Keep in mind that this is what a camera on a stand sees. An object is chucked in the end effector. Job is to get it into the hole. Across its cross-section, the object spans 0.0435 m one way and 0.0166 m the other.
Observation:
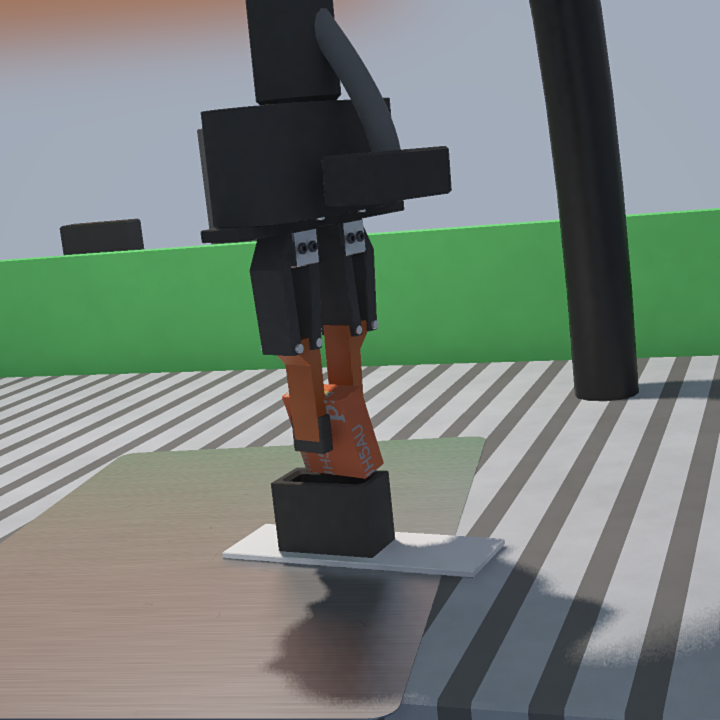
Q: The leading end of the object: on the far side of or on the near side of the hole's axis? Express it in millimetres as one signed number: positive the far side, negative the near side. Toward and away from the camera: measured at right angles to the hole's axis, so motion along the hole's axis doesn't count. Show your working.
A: Lower end at (344, 467), hole at (329, 476)
Gap along the axis ≈ 4.5 mm
Pushed straight in, it lands at (345, 475)
Its miss has a component of 0.6 px to the near side
Scale that way ≈ 0.53 px/mm
Offset = 0.6 / 0.53 = 1.1 mm
Answer: -1.1
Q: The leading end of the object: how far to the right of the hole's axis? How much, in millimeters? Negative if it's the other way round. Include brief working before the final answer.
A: Lower end at (344, 467), hole at (329, 476)
Gap along the axis ≈ 4.5 mm
Pushed straight in, it lands at (345, 475)
Its miss has a component of 16.2 px right
Scale that way ≈ 1.9 px/mm
Offset = 16.2 / 1.9 = 8.5 mm
Answer: 8.5
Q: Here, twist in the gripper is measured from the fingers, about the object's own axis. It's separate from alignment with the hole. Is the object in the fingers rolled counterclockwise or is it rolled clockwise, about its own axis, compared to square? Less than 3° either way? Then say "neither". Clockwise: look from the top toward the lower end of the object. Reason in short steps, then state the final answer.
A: Across its lower end, its midline runs from (334, 475) to (354, 459)
Square in the fingers, that would run from (336, 475) to (353, 459)
So it's rolled about 6° clockwise
Answer: Clockwise
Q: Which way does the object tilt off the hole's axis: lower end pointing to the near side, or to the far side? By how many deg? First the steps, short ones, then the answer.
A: If it were straight, the object would be seen about 74° from end-on
It's seen about 66° from end-on
Its top leans 74 - 66 = 8° to the near side, so its lower end points to the far side
Answer: Far side, 8°
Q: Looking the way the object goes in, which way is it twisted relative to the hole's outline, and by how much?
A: Clockwise, 16°
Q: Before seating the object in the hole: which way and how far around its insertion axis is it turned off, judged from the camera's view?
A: clockwise 16°
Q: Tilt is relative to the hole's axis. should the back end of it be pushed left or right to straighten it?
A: right
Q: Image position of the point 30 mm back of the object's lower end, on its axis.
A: (328, 416)
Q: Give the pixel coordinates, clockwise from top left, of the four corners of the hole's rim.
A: (284, 480), (300, 470), (374, 473), (360, 483)
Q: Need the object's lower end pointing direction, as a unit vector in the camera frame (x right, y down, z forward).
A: [0.28, 0.90, 0.34]
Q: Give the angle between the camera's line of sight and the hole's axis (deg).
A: 74°
